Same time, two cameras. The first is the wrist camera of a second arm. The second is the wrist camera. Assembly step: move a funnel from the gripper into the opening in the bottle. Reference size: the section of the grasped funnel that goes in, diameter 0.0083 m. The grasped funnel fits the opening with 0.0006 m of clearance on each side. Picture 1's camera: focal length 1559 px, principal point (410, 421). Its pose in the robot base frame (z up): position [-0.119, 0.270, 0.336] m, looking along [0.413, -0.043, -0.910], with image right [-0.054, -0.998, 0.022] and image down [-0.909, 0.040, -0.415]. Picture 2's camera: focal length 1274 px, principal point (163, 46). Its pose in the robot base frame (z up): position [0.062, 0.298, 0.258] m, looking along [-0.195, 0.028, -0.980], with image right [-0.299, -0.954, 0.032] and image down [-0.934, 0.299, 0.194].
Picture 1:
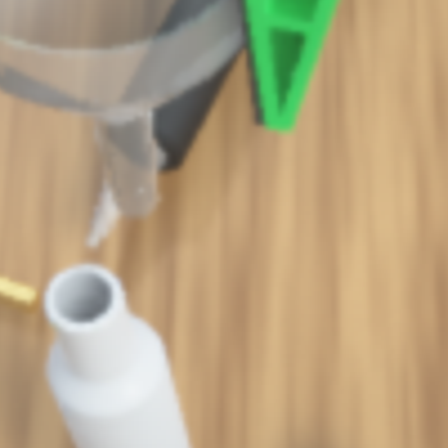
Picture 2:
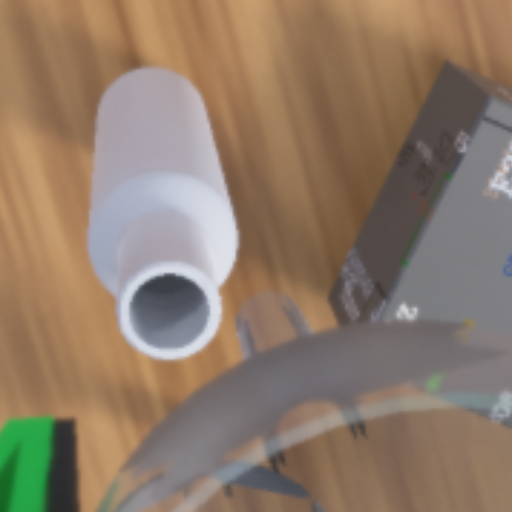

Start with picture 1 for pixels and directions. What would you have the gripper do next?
Tilt the funnel's rear end 3° to the left, pivoting on its leading end. Move the funnel 0.0119 m to the left and 0.0014 m toward the viewer. Then push it straight in.
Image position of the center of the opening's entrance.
(83, 297)
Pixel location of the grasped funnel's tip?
(135, 199)
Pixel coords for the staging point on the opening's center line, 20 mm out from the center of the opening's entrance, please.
(60, 231)
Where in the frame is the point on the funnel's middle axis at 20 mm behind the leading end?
(122, 118)
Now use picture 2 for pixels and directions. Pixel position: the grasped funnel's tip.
(268, 322)
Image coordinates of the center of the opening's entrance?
(169, 312)
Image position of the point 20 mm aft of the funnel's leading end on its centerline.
(305, 413)
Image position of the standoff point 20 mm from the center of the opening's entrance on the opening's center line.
(176, 390)
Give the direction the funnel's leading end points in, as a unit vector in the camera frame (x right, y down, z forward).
[-0.07, -0.17, 0.98]
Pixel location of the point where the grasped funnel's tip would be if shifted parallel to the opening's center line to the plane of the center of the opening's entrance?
(248, 249)
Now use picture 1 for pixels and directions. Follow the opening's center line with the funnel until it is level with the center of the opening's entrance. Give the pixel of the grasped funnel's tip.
(153, 270)
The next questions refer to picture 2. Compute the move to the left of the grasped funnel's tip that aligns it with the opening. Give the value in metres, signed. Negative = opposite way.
0.0104
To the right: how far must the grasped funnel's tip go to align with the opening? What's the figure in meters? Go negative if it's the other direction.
-0.0104
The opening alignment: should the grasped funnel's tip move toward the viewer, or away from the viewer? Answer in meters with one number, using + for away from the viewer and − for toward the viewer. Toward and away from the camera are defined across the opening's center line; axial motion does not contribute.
0.0059
